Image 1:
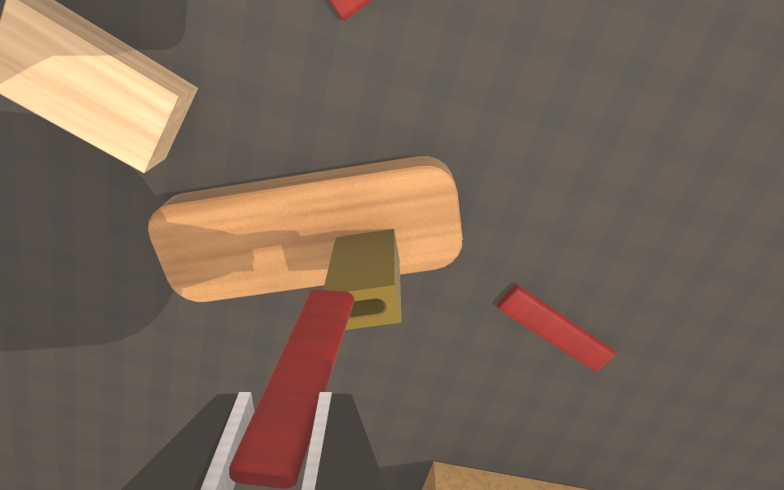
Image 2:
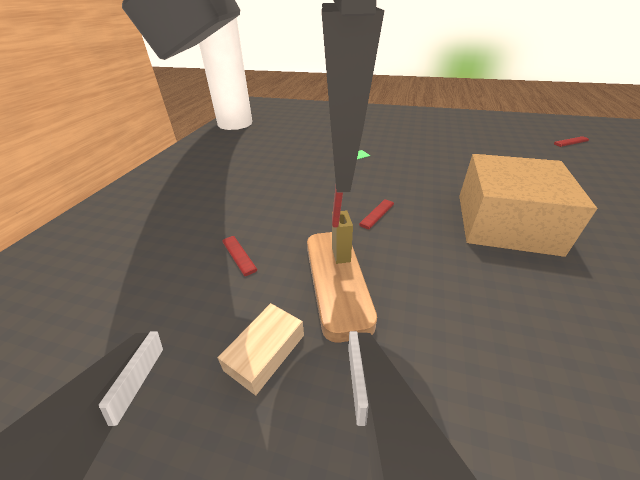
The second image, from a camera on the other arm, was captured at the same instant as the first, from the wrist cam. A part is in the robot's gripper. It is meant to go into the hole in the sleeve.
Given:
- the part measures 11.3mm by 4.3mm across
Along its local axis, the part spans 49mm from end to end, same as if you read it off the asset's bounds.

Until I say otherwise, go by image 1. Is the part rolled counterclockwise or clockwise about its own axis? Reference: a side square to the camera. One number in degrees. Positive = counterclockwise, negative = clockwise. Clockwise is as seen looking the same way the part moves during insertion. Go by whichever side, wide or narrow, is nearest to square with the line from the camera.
21
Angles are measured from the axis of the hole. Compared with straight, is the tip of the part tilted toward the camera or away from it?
The tip is tilted 6° toward the camera.
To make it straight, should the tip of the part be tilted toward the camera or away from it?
The tip should be tilted 6° away from the camera.
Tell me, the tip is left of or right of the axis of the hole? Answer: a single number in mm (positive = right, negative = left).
-7.9
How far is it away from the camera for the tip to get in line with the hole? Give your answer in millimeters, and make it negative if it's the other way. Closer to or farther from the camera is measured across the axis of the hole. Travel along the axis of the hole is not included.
3.8
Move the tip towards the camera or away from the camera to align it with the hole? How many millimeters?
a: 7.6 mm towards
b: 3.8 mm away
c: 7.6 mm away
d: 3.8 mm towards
b
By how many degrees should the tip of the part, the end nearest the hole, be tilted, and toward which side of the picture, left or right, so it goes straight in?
6° to the left
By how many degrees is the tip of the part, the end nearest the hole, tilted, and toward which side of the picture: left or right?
6° to the right
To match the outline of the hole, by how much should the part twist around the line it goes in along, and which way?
Anticlockwise, 9°.
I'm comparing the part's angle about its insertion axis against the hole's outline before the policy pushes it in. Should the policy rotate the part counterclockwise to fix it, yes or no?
Yes.
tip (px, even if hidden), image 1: (331,296)
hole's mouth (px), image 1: (362,309)
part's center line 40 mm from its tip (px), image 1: (278,434)
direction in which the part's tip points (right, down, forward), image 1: [0.12, -0.50, 0.86]
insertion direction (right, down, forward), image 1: [0.00, -0.44, 0.90]
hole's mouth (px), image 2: (342,218)
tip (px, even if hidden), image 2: (335,222)
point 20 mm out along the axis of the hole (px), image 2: (342,193)
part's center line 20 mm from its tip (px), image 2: (338,198)
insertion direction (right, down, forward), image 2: [0.02, 0.77, 0.64]
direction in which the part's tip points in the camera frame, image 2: [-0.05, 0.68, 0.73]
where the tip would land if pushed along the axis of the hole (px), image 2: (335,224)
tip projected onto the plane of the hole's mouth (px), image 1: (332,291)
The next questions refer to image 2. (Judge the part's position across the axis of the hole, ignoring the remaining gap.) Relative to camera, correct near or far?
Far
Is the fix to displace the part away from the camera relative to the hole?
Yes
